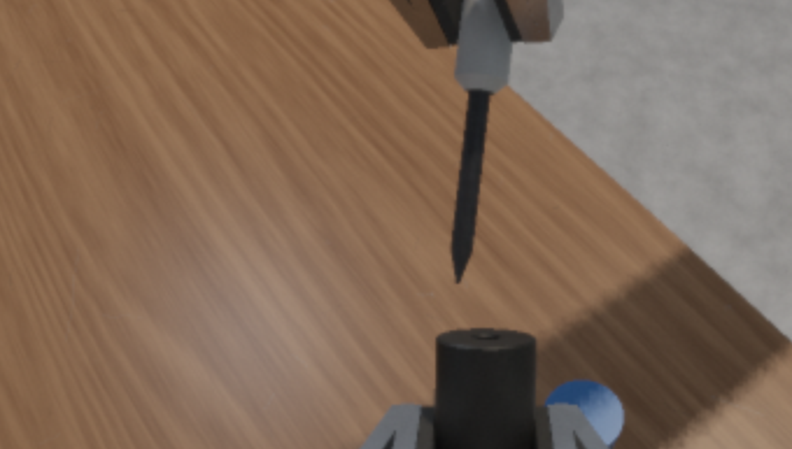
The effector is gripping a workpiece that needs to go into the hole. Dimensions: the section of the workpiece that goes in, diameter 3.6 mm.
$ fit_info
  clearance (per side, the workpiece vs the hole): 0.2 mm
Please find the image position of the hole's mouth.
(486, 336)
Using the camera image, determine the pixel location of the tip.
(457, 283)
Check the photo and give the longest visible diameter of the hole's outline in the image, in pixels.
25
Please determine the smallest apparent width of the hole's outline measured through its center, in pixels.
5
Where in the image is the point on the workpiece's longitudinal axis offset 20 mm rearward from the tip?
(471, 161)
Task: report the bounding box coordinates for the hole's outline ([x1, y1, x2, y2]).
[473, 334, 499, 339]
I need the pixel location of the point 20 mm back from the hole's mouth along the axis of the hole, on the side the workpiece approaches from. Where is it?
(488, 211)
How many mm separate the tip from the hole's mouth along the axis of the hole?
8.2 mm
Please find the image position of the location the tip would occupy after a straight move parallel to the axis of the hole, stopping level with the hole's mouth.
(457, 333)
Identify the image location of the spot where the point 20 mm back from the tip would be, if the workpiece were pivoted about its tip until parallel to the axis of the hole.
(459, 159)
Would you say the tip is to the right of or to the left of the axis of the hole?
left
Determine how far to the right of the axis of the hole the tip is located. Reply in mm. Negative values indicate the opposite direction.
-4.7
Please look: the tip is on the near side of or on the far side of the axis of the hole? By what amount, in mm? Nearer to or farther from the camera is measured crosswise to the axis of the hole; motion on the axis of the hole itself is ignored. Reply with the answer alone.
2.3 mm to the far side
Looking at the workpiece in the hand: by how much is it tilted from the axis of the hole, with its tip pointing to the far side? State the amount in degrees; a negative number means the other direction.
-8
